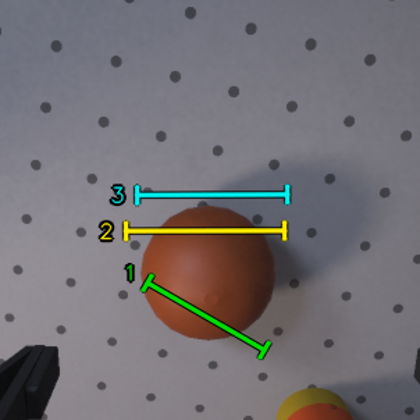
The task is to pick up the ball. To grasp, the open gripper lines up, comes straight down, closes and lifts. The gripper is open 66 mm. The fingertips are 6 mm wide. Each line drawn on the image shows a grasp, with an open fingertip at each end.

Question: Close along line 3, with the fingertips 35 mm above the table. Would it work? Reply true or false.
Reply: false
